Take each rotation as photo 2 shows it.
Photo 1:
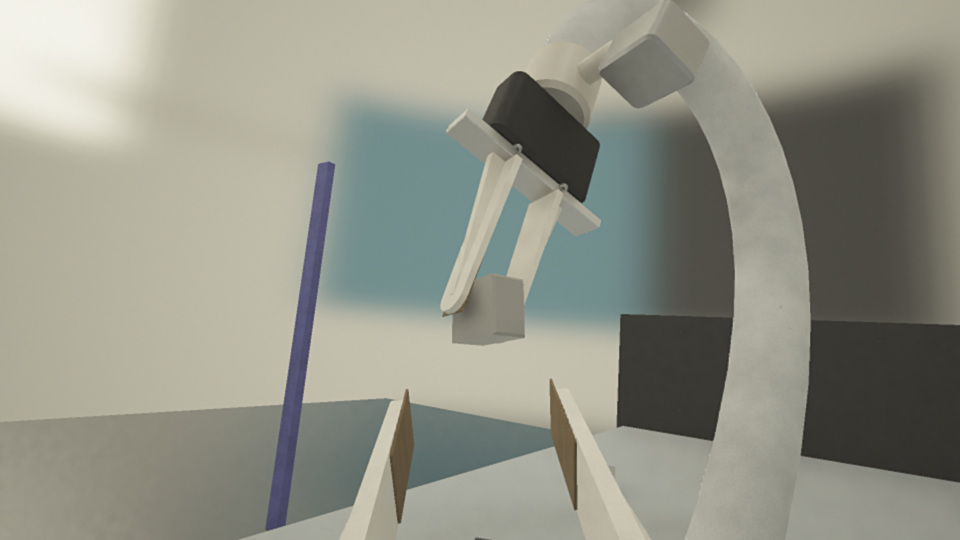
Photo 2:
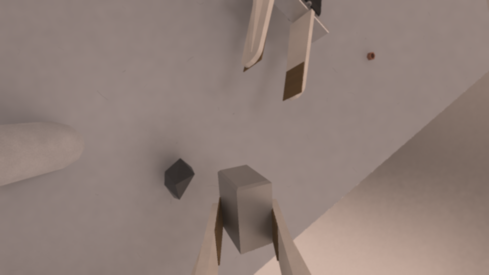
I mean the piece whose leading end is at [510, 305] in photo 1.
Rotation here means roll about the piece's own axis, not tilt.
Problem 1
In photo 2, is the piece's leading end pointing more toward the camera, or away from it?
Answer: toward
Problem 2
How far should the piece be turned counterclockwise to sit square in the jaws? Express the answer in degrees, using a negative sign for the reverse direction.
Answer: -22
